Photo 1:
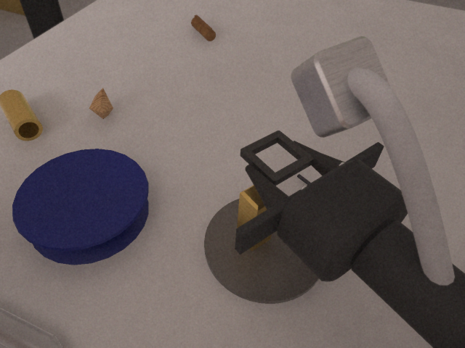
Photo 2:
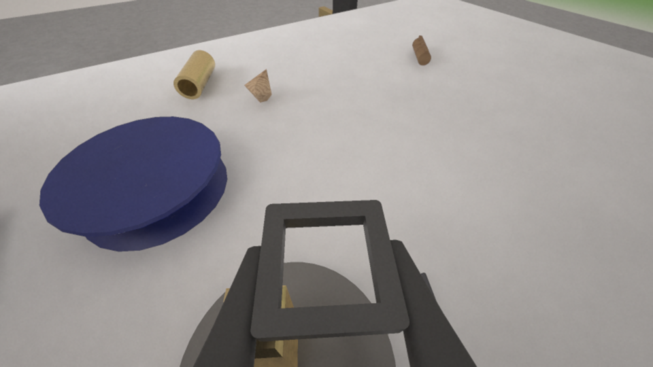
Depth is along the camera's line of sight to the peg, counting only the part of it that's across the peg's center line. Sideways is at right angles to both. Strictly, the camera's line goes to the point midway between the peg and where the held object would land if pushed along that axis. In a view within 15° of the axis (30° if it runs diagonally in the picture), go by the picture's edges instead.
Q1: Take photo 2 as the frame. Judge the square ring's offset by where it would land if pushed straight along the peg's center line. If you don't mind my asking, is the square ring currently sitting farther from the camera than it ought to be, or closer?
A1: farther

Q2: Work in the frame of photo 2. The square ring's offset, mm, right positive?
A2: 25.9 mm

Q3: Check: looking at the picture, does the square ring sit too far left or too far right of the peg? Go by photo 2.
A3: Too far right

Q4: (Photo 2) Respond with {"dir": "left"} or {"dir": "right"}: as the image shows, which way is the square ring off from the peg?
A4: {"dir": "right"}
